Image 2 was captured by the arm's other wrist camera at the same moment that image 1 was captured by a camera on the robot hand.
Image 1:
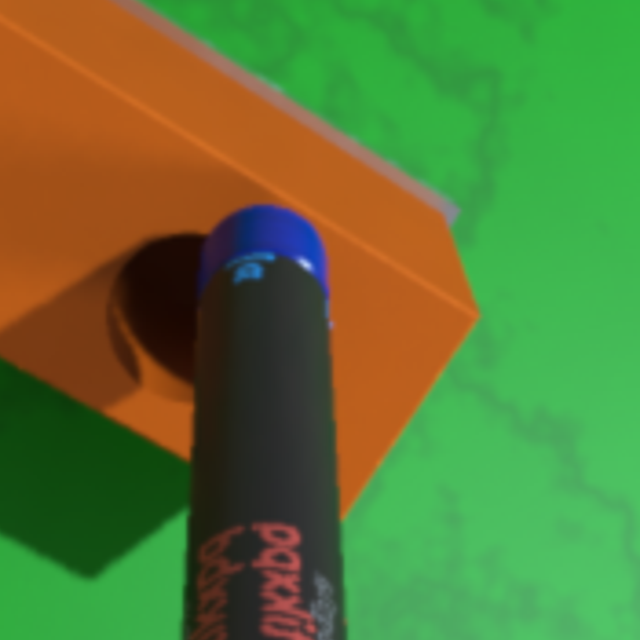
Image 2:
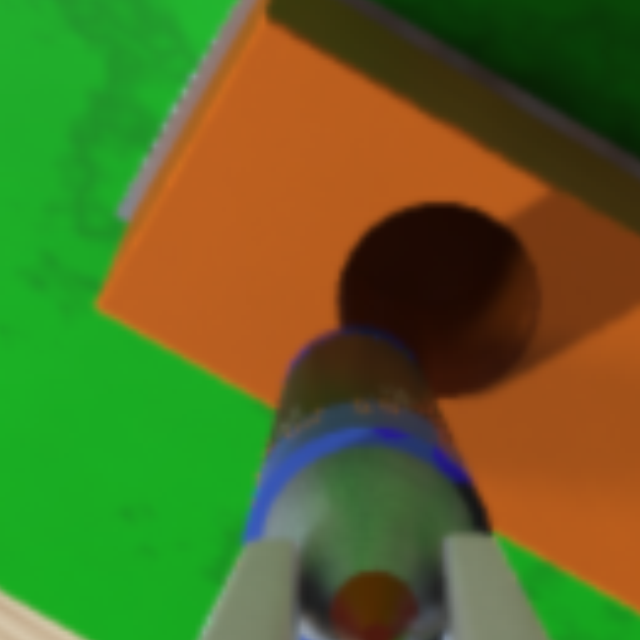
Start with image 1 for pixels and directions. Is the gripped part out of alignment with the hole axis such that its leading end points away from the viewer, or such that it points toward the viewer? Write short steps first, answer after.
Leading end at (263, 261)
50 mm back along its center line: (264, 507)
If it were straight, that would be at (266, 411)
The difference has a component of 99.5 px away from the viewer
At about 9.76 px/mm, that's 99.5 / 9.76 = 10.2 mm
Its tail end leans asin(10.2 / 50) = 12° that way, so its leading end points toward the viewer
So: Toward

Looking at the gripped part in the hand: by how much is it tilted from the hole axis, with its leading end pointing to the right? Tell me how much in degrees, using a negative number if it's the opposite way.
0

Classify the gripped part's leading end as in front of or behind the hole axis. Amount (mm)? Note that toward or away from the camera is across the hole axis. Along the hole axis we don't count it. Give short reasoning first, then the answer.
Image 1: leading end at (263, 261), hole at (192, 320)
Image 2: leading end at (354, 397), hole at (438, 301)
Let g be the gap along the axis, d the offset away from image 1's camera, and s the offset to the right in image 1
s ≈ 8.4 mm
In image 1 it looks -7.8 mm out along the axis: 0.3 g + 0.95 d - 0.06 s = -7.8
In image 2 it looks 8.4 mm out along the axis: 0.26 g - 0.94 d - 0.21 s = 8.4
Solving: g = 5.3 mm, d = -9.4 mm
So: In front, 9.4 mm
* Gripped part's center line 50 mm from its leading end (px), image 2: (359, 455)
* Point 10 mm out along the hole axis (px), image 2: (442, 327)
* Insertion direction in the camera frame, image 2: [-0.02, -0.28, 0.96]
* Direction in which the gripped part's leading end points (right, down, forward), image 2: [-0.02, -0.08, 1.00]
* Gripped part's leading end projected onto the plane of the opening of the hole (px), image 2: (354, 382)
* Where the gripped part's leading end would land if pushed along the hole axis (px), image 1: (263, 248)

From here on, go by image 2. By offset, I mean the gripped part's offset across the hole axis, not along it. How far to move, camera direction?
8.1 mm toward the camera.

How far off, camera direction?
8.1 mm too far from the camera.
